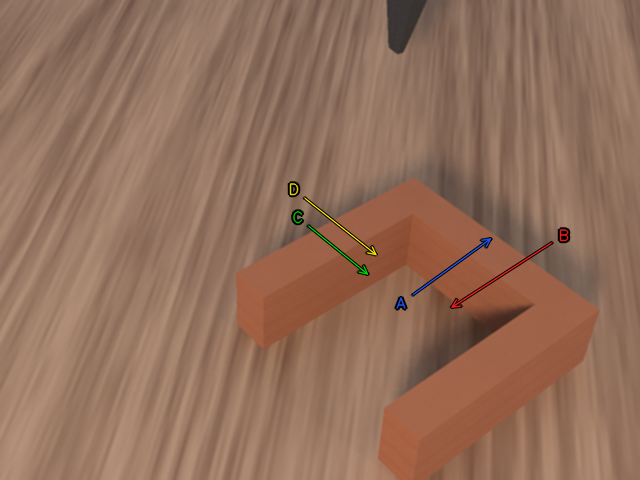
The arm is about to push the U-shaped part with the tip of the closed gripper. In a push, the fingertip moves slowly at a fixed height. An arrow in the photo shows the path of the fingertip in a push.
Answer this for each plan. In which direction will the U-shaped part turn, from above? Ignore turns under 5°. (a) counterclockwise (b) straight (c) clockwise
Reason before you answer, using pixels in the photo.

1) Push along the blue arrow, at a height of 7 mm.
Center of mass: (430, 305)
Path: (412, 294) to (490, 238)
Looking along the push, its line passes 16 mm left of the center of mass.
Pushing on the left turns it clockwise.
Answer: c
